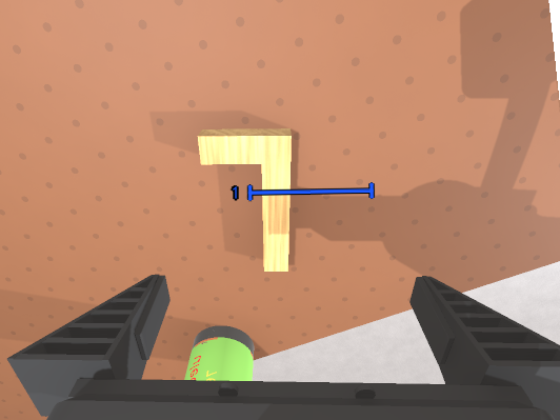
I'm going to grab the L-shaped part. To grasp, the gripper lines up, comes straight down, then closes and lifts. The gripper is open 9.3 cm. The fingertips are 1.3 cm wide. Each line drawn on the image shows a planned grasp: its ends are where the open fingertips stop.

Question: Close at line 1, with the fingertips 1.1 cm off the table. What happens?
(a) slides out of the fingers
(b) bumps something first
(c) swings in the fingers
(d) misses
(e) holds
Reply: e
